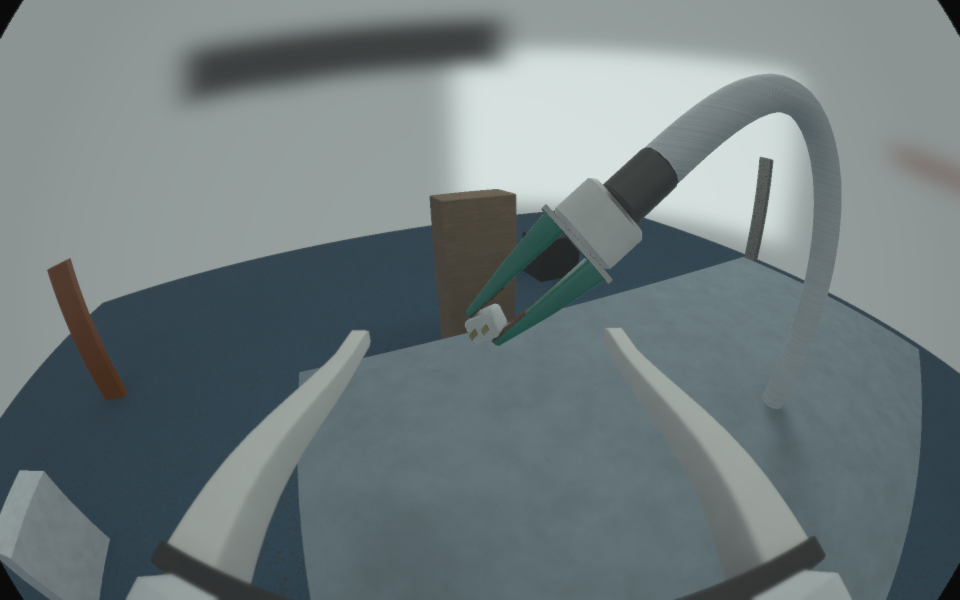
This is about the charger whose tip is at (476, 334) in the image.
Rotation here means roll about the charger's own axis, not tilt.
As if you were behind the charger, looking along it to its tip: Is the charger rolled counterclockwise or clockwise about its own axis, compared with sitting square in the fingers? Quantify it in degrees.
Counterclockwise, 16.9°
